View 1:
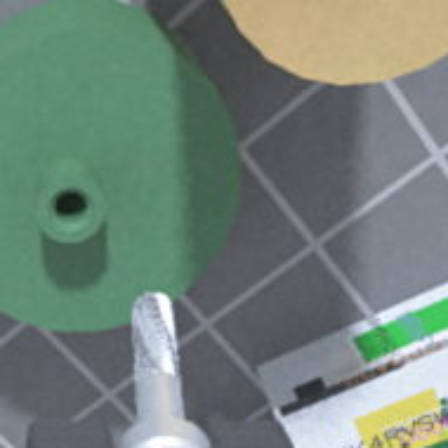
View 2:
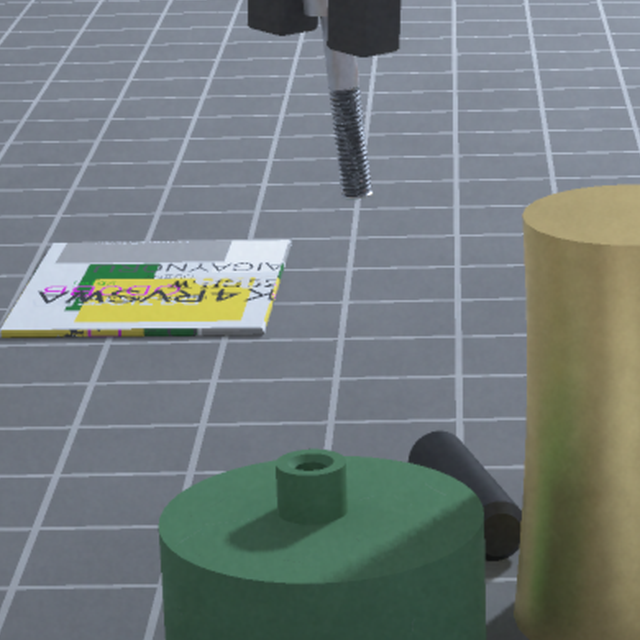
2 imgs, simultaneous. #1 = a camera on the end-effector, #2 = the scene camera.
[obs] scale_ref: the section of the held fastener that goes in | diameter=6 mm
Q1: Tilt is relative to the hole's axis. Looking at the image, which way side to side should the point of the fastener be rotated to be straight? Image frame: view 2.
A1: Left

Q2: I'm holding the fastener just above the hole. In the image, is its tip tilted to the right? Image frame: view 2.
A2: Yes

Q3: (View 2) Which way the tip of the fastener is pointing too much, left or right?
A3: It points too much to the right.

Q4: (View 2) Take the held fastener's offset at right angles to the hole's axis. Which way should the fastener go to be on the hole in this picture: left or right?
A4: left

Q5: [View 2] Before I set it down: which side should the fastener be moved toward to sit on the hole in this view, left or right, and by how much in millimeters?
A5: Left, 10.7 millimeters

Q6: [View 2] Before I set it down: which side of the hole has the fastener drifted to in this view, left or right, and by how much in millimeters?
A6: Right, 10.7 millimeters

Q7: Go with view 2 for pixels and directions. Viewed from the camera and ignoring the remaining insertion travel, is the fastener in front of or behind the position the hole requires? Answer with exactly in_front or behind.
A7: in_front
